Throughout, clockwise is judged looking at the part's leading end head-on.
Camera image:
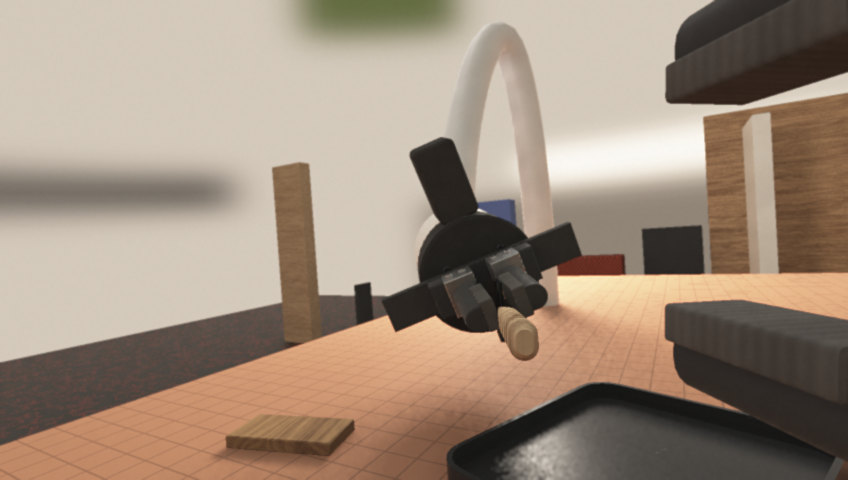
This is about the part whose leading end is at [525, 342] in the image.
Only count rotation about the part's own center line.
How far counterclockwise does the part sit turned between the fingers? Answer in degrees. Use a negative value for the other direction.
-19
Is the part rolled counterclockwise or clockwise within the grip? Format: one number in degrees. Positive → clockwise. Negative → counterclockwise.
19
